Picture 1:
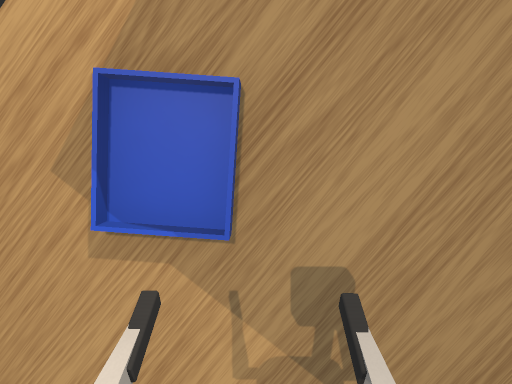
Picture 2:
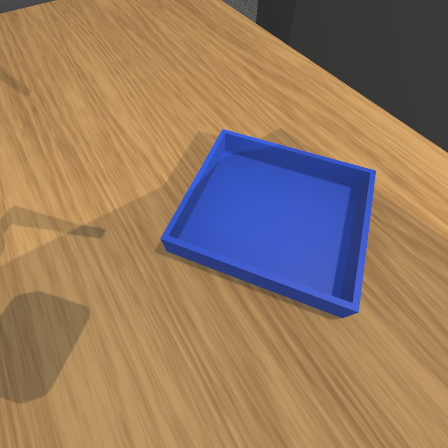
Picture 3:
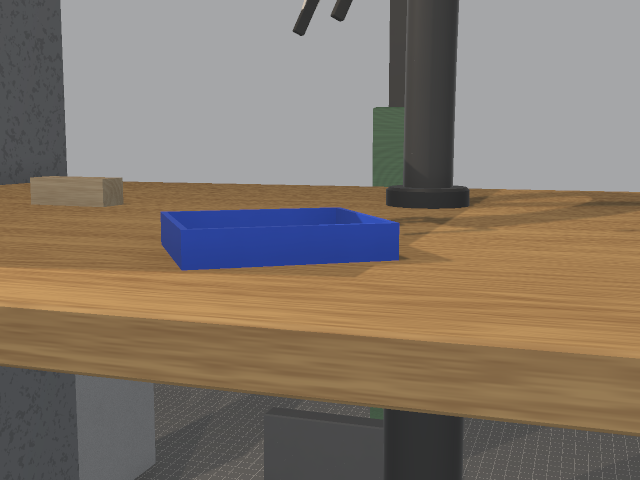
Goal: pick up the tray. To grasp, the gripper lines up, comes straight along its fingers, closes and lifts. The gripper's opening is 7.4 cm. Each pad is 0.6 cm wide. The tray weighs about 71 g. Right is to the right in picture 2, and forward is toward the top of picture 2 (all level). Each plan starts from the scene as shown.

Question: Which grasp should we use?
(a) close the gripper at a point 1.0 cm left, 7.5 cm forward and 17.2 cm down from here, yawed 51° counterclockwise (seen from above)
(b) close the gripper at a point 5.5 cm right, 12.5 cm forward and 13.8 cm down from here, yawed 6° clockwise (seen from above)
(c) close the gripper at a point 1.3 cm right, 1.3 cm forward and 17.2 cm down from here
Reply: (b)

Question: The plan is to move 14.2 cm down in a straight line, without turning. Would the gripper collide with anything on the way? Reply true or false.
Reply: true

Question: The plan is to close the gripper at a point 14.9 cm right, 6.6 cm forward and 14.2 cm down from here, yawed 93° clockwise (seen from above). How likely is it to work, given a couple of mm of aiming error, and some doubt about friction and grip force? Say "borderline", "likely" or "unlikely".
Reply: likely

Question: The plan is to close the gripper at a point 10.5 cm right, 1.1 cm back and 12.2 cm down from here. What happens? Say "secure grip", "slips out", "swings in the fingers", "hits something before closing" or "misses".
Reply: misses

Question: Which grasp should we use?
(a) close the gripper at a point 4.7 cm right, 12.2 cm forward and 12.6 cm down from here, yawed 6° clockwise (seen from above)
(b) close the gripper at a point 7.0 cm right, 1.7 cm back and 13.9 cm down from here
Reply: (b)
